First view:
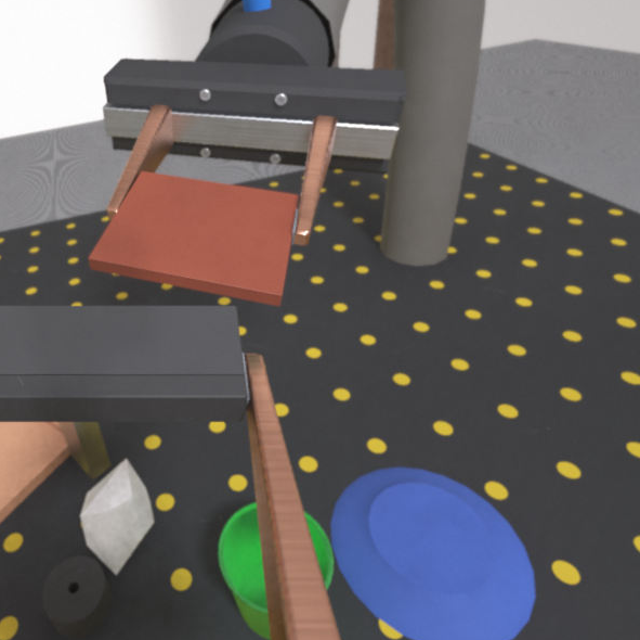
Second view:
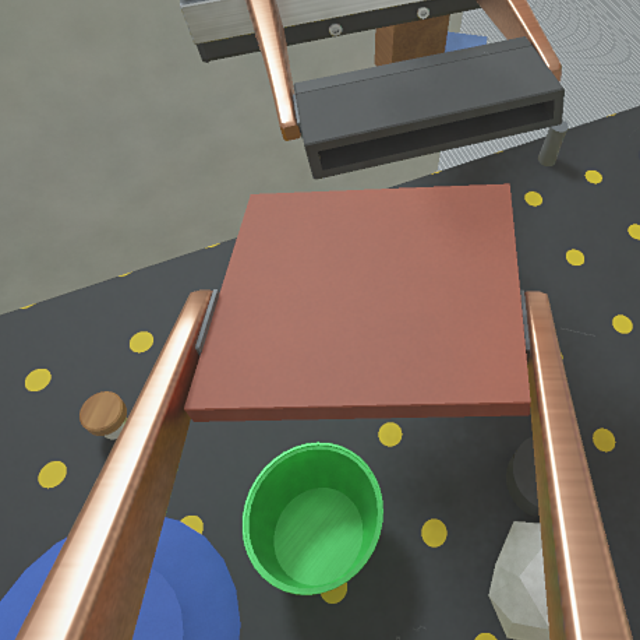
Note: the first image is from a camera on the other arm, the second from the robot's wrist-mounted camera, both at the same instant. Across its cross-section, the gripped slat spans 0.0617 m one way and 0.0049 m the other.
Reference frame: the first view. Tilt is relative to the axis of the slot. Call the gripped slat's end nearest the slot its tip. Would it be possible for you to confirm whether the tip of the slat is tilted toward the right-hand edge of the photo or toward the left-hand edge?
It is tilted toward the left-hand edge.
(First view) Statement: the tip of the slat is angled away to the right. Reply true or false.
false
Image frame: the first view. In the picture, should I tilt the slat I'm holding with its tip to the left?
No
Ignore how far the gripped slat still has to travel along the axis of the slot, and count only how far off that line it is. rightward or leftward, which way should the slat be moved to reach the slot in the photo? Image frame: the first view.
leftward
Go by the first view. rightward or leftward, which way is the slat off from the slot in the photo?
rightward
